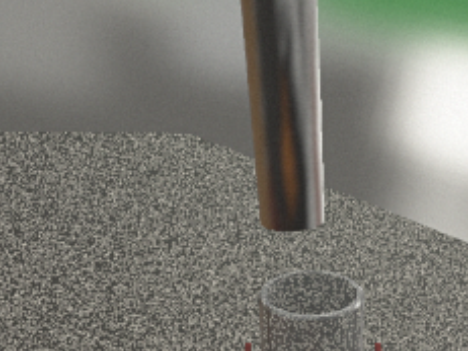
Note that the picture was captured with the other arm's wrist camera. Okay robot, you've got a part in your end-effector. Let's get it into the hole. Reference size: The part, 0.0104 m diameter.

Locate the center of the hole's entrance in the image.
[311, 292]
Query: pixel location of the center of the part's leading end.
[292, 220]
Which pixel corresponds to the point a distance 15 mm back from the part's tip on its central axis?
[286, 121]
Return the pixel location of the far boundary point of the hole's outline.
[310, 272]
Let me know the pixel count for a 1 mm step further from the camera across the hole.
2.7
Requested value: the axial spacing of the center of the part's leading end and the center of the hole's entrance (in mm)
11.9
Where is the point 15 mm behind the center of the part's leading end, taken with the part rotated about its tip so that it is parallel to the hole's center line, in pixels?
[289, 122]
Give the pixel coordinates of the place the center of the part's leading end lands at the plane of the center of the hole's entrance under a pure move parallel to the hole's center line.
[294, 287]
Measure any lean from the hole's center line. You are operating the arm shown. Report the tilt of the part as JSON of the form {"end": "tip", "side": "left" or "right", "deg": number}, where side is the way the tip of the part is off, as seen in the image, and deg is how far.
{"end": "tip", "side": "right", "deg": 2}
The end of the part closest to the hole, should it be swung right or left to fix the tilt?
It should be swung left.
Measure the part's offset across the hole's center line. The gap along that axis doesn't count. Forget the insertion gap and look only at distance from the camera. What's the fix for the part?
Move it toward the camera.
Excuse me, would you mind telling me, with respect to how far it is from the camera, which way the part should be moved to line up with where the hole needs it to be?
Nearer the camera
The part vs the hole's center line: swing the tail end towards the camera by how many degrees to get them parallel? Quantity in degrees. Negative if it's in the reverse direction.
1
